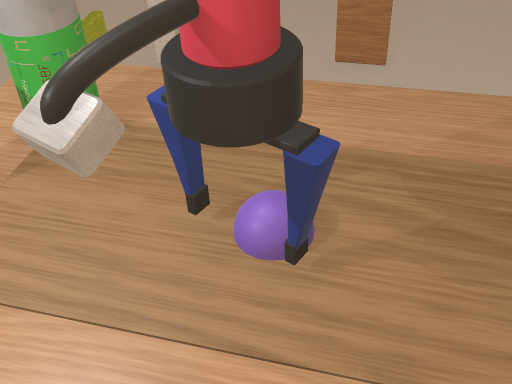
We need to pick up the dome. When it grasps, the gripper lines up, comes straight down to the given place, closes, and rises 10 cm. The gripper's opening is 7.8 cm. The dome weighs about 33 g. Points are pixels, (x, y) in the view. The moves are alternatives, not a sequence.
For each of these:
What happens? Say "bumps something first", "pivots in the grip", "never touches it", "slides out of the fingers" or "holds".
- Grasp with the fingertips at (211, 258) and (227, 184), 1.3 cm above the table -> never touches it
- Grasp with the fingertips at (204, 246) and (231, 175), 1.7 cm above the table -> never touches it
